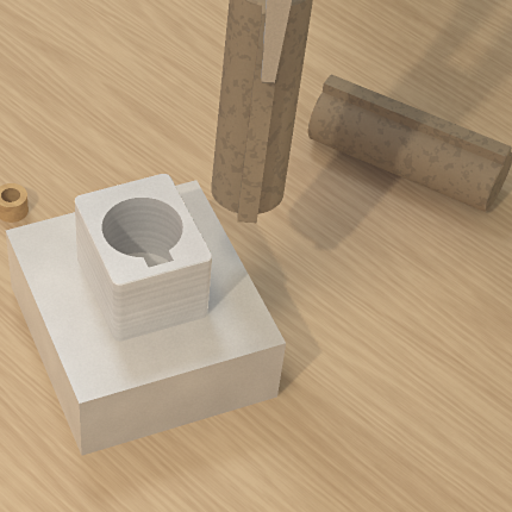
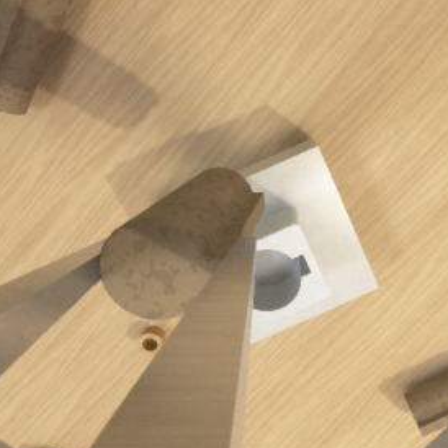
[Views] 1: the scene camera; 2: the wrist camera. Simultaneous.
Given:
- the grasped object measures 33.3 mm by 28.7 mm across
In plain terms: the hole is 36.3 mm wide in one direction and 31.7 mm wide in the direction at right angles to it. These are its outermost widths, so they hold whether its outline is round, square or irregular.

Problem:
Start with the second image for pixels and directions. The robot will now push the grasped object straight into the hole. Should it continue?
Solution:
No. Tilt the grasped object's back end 6 degrees right, pivoting on its tip. Twist it 24 degrees counterclockwise, as seen from its back end. Move the grasped object 26 mm right and 36 mm farther from the camera. Then slide it straight in.
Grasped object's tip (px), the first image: [247, 191]
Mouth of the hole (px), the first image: [142, 226]
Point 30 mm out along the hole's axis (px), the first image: [143, 170]
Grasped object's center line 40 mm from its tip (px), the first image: [257, 106]
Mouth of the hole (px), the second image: [267, 280]
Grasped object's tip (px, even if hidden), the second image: [221, 199]
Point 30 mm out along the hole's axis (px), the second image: [267, 308]
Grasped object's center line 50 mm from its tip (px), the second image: [192, 229]
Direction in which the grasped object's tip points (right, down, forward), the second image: [-0.02, -0.27, 0.96]
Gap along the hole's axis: 2 mm
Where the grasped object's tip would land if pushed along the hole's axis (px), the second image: [221, 198]
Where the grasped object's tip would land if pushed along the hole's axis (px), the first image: [246, 196]
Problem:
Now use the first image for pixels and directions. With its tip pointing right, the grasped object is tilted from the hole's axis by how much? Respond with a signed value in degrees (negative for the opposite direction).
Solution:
-1
